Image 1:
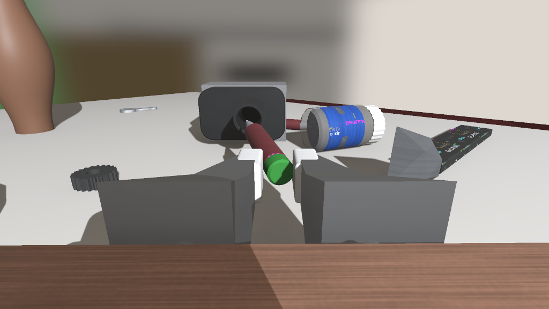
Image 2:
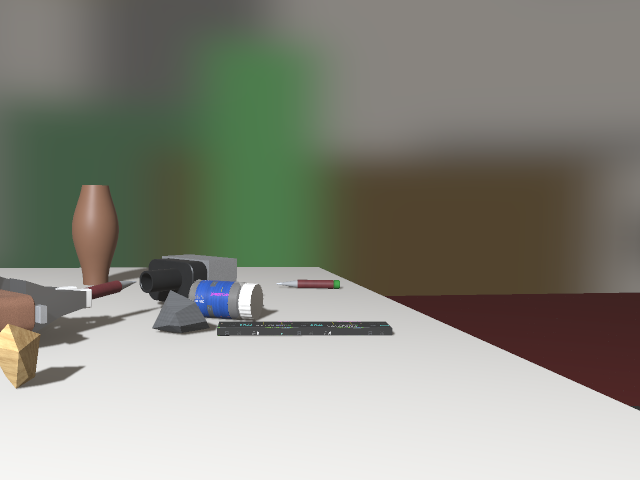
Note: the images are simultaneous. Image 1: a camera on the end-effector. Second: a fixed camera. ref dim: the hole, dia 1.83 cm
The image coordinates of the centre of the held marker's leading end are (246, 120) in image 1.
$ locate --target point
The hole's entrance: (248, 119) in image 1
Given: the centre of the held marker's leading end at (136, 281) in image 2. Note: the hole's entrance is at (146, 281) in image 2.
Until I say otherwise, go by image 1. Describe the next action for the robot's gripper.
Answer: Tilt the held marker's tail end 15.4° left and 3.6° up in the image, pivoting on its leading end. Then guide it straight in.
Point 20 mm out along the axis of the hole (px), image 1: (245, 125)
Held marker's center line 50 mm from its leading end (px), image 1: (262, 144)
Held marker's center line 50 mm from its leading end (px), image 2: (101, 290)
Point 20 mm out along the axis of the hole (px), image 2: (129, 283)
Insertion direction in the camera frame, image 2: [0.62, -0.03, 0.79]
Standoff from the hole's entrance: 12.0 mm
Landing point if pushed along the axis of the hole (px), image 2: (146, 280)
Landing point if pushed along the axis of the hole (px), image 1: (248, 117)
